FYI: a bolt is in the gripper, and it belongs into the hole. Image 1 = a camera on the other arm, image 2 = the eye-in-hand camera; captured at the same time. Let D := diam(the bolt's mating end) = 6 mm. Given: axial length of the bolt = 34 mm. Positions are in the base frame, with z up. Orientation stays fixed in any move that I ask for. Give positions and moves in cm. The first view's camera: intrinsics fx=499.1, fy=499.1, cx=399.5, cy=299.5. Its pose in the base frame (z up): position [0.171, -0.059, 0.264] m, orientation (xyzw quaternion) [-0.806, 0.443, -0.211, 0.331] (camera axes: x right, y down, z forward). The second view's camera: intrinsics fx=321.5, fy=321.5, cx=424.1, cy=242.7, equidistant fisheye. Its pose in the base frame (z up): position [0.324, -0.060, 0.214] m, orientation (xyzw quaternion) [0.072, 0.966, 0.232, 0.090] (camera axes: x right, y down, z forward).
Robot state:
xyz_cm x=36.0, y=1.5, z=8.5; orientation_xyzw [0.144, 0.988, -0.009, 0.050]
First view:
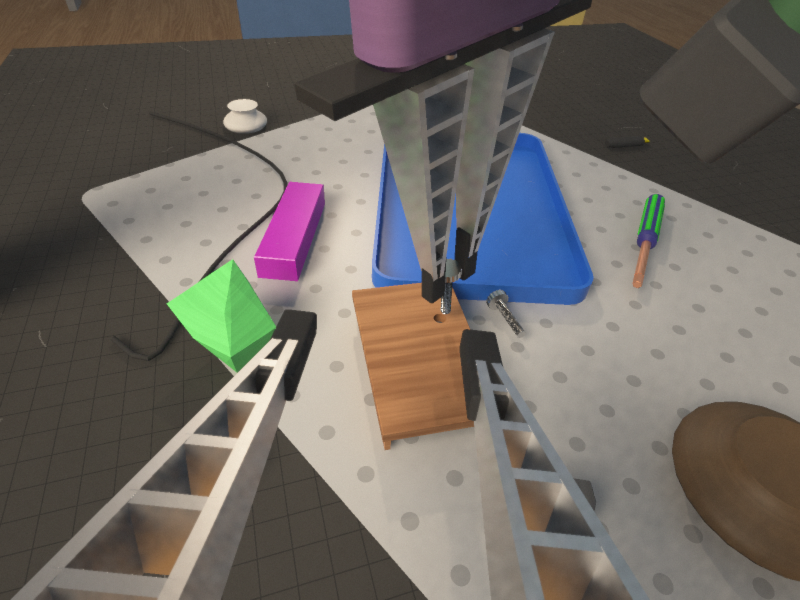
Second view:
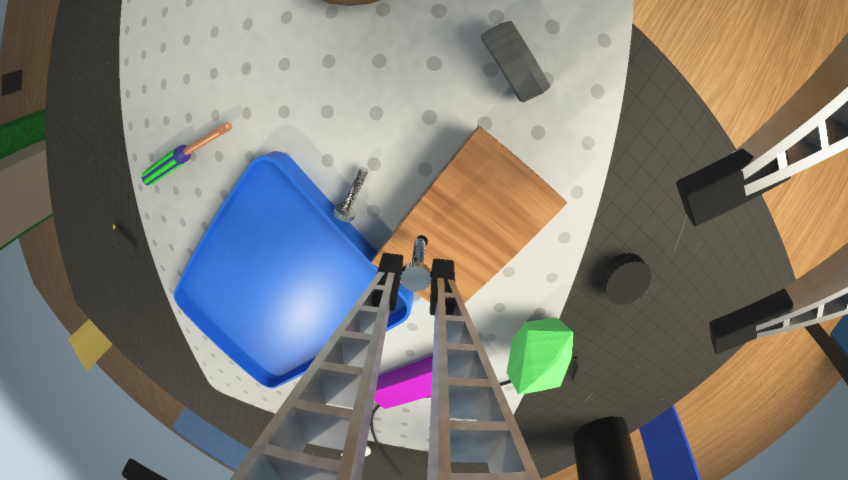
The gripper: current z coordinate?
8.5 cm
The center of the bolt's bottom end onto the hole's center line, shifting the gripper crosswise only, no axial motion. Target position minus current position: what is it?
x=0.1, y=0.3, z=0.0
